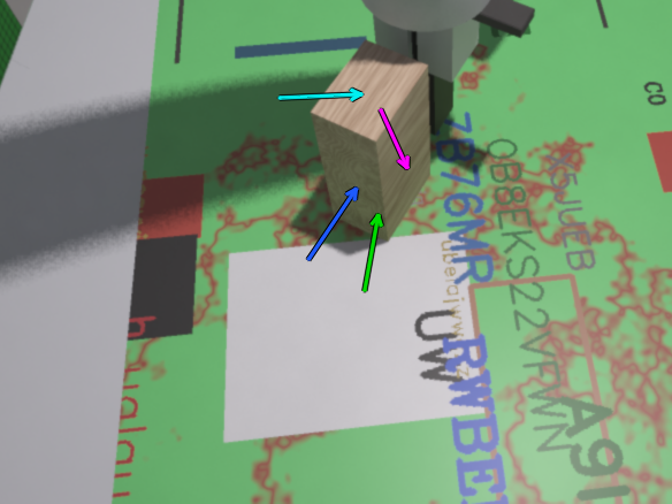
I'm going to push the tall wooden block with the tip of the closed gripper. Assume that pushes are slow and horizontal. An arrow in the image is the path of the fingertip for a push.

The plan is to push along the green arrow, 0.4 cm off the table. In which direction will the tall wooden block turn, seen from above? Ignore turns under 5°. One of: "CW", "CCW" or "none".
none
